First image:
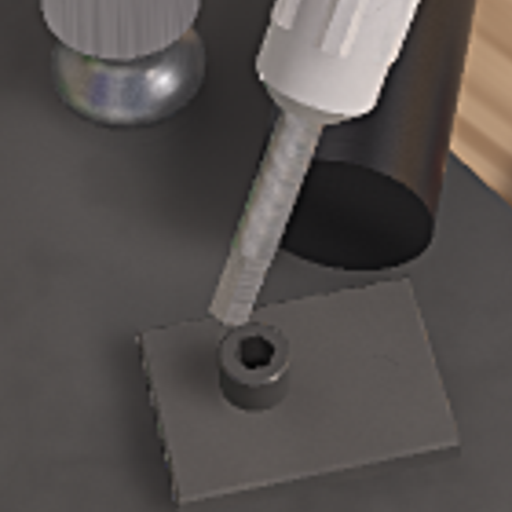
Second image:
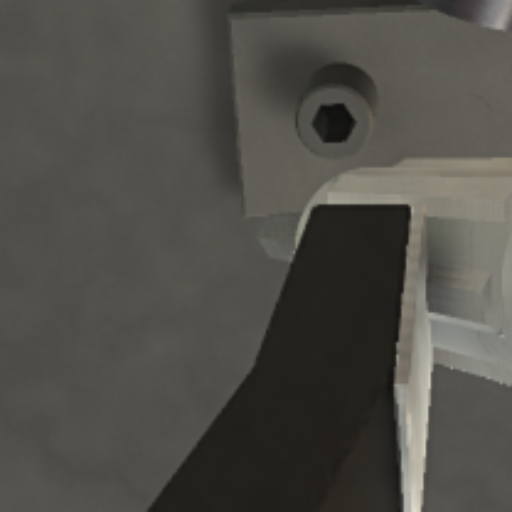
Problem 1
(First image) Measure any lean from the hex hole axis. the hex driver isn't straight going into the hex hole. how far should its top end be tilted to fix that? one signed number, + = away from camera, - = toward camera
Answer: -28°
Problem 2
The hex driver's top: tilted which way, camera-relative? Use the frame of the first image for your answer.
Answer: Away from the camera.
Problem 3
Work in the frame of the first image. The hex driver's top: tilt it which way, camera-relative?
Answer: Toward the camera.
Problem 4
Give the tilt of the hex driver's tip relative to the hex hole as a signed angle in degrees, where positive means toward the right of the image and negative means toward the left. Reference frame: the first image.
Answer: -20°
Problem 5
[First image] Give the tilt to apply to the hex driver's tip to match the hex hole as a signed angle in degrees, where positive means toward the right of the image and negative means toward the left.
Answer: +20°
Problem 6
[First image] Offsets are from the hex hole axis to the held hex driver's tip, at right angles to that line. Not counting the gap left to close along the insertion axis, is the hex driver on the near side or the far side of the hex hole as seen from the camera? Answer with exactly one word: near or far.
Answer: near
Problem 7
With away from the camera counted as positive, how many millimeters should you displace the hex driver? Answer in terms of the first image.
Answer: 5.8 mm
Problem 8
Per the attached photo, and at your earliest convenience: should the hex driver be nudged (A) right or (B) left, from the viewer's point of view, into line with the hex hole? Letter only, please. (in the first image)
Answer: A
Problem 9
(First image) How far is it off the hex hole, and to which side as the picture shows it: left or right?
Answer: 3.2 mm to the left
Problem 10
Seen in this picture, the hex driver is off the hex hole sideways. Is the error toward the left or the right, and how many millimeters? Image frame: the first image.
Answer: Toward the left, 3.2 mm
